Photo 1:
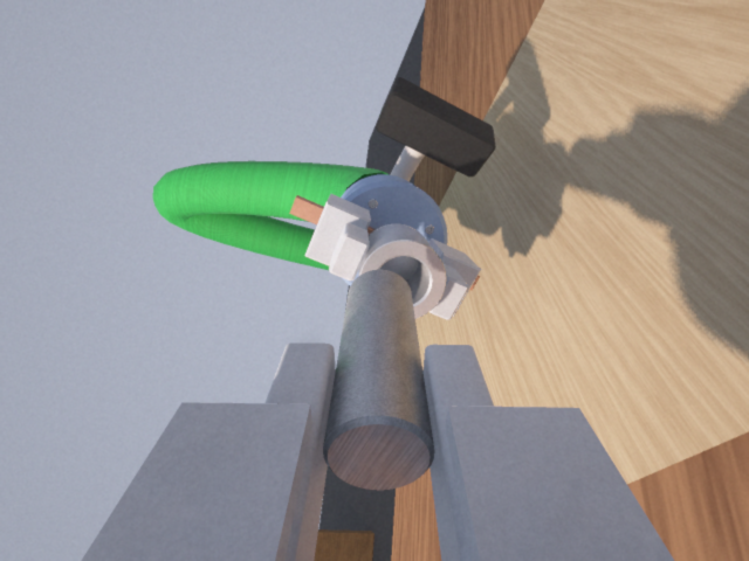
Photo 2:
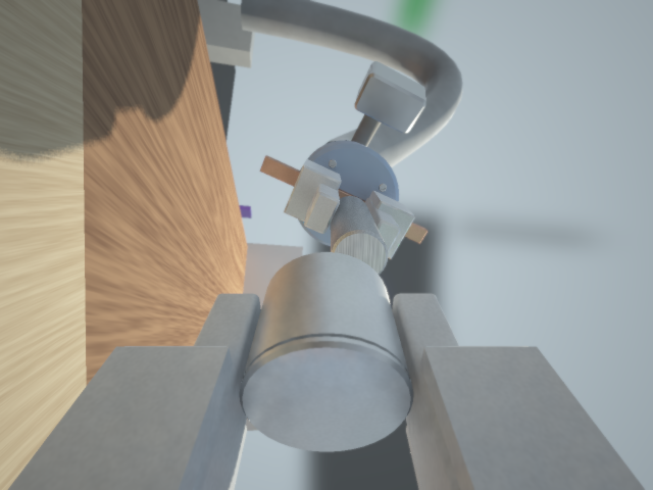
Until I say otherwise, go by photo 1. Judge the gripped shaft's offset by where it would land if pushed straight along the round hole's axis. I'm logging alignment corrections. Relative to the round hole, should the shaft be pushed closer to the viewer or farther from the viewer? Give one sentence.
It should be pushed farther from the viewer.

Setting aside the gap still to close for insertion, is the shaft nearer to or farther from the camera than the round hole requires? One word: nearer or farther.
nearer

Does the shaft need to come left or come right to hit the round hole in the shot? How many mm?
Right, 9.0 mm

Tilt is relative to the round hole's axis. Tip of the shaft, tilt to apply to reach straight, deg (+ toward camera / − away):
-6.5°

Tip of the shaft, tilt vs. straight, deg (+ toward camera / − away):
6.5°

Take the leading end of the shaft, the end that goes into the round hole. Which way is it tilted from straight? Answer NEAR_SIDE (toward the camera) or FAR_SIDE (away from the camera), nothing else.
NEAR_SIDE

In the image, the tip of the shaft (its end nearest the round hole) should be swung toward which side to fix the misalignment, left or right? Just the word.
left
